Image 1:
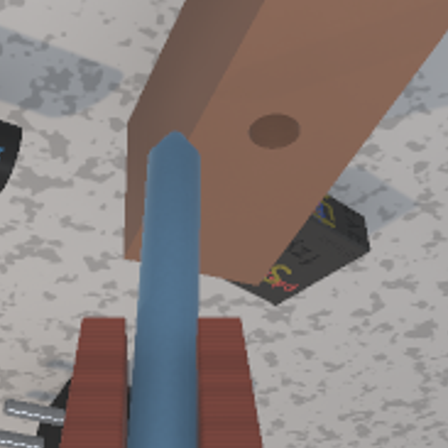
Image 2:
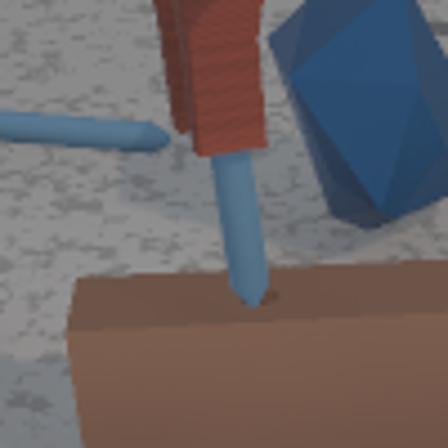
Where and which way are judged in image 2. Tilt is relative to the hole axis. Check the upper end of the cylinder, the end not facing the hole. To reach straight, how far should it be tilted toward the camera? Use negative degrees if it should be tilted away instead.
-3°

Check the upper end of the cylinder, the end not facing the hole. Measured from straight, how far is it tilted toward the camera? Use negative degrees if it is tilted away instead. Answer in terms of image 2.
3°

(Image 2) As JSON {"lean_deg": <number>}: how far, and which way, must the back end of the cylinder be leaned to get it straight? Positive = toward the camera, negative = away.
{"lean_deg": -3}

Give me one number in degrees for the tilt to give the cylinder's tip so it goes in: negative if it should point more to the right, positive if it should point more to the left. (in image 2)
+2°

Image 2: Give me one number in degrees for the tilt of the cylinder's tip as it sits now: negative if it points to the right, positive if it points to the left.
-2°

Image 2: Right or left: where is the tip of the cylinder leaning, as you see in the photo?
right

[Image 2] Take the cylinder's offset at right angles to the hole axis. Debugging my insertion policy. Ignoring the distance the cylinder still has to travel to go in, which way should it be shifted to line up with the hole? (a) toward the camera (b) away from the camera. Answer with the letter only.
b

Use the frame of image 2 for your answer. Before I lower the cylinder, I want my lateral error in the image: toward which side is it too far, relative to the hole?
The left.
